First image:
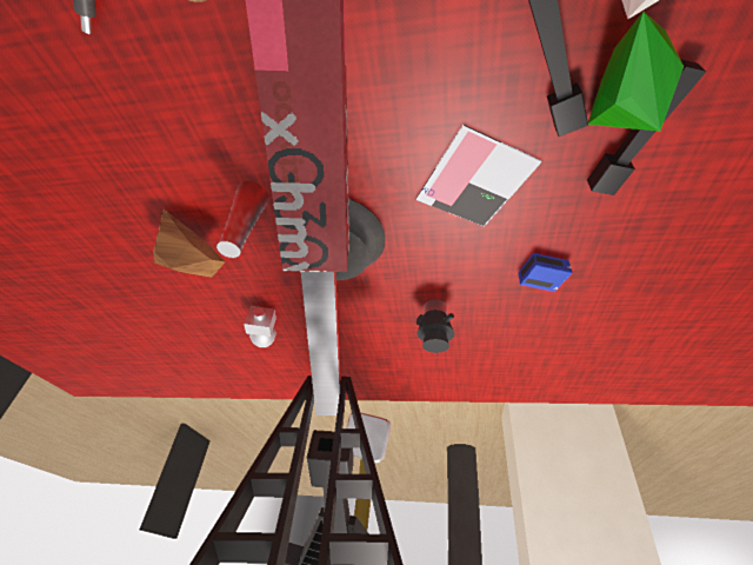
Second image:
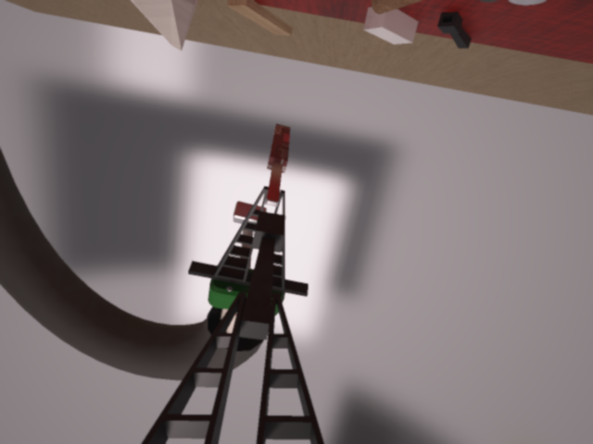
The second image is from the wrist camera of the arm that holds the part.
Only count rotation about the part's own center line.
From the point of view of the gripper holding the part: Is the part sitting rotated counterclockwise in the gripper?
no

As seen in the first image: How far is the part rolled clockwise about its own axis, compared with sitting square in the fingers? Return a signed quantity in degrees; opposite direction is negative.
-9.2

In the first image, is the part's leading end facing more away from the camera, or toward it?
toward

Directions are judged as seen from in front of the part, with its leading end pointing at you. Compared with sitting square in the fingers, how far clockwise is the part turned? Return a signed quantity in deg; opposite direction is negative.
-9.2
